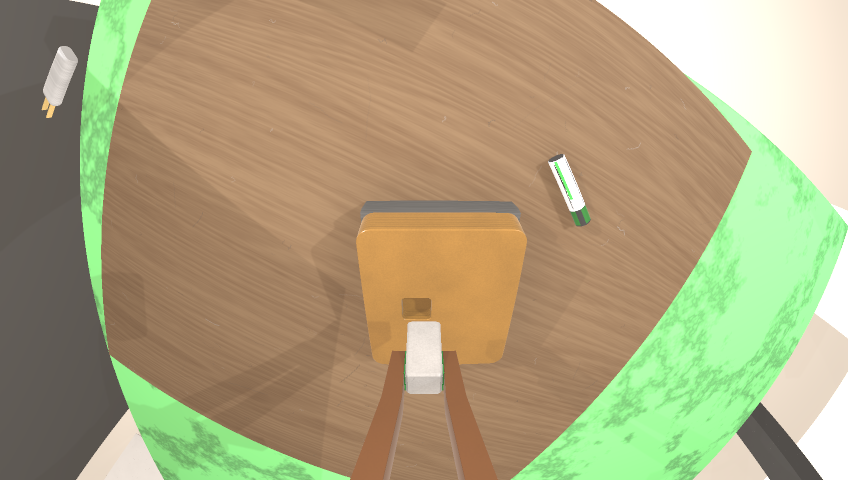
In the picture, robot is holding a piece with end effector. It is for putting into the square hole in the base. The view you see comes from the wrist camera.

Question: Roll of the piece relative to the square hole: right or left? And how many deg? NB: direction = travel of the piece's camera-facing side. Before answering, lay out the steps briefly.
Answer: Across its leading end, its midline runs from (410, 331) to (437, 331)
Matched to the square hole, that would run from (410, 331) to (437, 331)
So it's rolled about 0°
Final answer: 0 degrees
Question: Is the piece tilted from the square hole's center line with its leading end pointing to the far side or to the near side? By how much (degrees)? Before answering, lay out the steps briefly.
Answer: Leading end at (423, 331)
30 mm back along its center line: (423, 381)
If it were straight, that would be at (423, 381)
The difference has a component of 0.0 px to the near side
At about 1.29 px/mm, that's 0.0 / 1.29 = 0.0 mm
Its rear end leans asin(0.0 / 30) = 0° that way
Final answer: 0 degrees
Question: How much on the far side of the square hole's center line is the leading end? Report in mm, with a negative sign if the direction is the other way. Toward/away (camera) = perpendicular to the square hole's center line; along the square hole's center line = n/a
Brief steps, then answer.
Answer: Leading end at (423, 331), square hole at (416, 309)
Gap along the axis ≈ 22.8 mm
Pushed straight in, it lands at (423, 300)
Its miss has a component of 8.6 px to the near side
Scale that way ≈ 1.33 px/mm
Offset = 8.6 / 1.33 = 6.5 mm
Final answer: -6.5
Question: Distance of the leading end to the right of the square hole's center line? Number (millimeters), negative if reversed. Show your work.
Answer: Leading end at (423, 331), square hole at (416, 309)
Gap along the axis ≈ 22.8 mm
Pushed straight in, it lands at (423, 300)
Its miss has a component of 7.3 px right
Scale that way ≈ 1.82 px/mm
Offset = 7.3 / 1.82 = 4.0 mm
Final answer: 4.0
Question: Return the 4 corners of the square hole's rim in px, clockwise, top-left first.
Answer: (401, 298), (431, 298), (431, 319), (402, 319)
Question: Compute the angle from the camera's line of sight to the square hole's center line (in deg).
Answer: 43 degrees
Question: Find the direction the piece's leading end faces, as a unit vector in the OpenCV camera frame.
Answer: [0.00, -0.53, 0.85]
